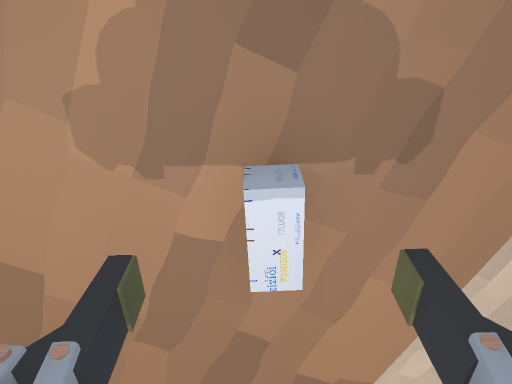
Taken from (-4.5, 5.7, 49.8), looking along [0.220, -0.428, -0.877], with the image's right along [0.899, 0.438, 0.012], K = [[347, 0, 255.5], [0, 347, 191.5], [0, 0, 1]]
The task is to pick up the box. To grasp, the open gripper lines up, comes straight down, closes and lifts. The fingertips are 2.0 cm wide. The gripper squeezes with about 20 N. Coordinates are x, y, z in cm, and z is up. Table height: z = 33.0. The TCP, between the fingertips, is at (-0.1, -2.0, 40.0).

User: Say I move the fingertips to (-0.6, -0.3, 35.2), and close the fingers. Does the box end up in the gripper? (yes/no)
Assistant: yes

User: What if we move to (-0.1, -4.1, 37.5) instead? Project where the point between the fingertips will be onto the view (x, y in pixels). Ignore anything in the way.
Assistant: (244, 267)

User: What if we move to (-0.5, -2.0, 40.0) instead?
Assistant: (257, 269)

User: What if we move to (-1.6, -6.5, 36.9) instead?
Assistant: (197, 283)

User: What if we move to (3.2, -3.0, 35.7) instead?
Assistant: (311, 250)
